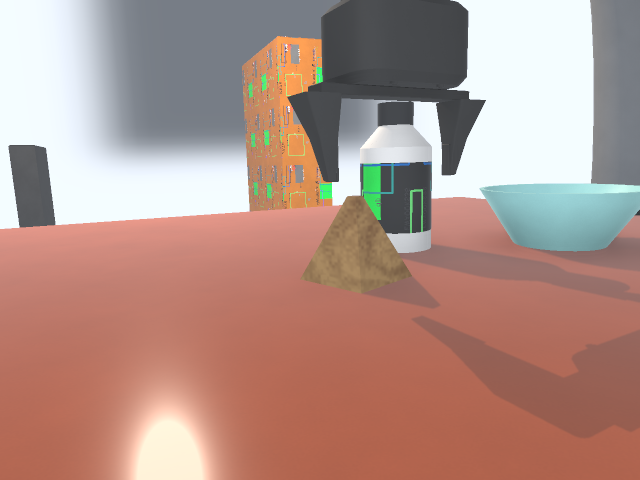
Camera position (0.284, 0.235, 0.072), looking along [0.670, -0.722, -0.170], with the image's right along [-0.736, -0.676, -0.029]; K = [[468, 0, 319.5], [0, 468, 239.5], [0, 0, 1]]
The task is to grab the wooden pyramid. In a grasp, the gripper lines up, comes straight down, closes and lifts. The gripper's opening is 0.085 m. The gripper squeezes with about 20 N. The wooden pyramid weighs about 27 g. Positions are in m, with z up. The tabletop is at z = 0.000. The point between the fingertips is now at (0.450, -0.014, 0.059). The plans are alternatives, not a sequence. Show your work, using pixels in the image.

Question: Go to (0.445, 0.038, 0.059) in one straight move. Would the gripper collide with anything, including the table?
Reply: Path of the gripper's tip: (394, 178) to (347, 182)
Height above the table: 0.059 m to 0.059 m
Nothing is in the way.
Answer: No

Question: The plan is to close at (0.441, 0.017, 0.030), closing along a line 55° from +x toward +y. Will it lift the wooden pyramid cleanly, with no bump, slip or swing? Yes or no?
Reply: Open fingertips: (304, 235) and (444, 226)
Their height above the table: 0.030 m
Way in: clear.
The fingers overlap it by 0.007 m from their tips.
They meet a corner or a slope.
That's too steep for friction to hold.
Answer: No

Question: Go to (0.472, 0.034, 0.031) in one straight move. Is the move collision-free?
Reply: Path of the gripper's tip: (394, 178) to (317, 229)
Height above the table: 0.059 m to 0.031 m
Nothing is in the way.
Answer: Yes

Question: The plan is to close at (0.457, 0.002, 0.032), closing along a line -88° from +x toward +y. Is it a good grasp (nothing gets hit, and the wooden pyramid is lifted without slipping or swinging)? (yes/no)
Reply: Open fingertips: (326, 233) and (405, 216)
Their height above the table: 0.032 m
Way in: clear.
The fingers overlap it by 0.018 m from their tips.
Width at the pads: 0.021 m
Once gripped, the pads press on it about 25° from head-on.
Weight: about 27 g
Center of mass: (355, 254), 0.002 m horizontally from the middle of where it's gripped
The pads can hold that.
Answer: yes

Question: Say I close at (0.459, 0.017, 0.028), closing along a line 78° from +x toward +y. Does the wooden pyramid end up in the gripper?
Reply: Open fingertips: (293, 240) and (403, 224)
Their height above the table: 0.028 m
Way in: clear.
The fingers overlap it by 0.022 m from their tips.
Width at the pads: 0.025 m
Once gripped, the pads press on it about 25° from head-on.
Weight: about 27 g
Center of mass: (355, 254), 0.001 m horizontally from the middle of where it's gripped
The pads can hold that.
Answer: Yes.

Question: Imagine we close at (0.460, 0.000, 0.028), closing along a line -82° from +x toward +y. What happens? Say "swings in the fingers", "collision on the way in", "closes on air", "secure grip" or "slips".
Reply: Open fingertips: (330, 238) and (397, 220)
Their height above the table: 0.028 m
Way in: a finger hits the bottle at (397, 147).
Answer: collision on the way in
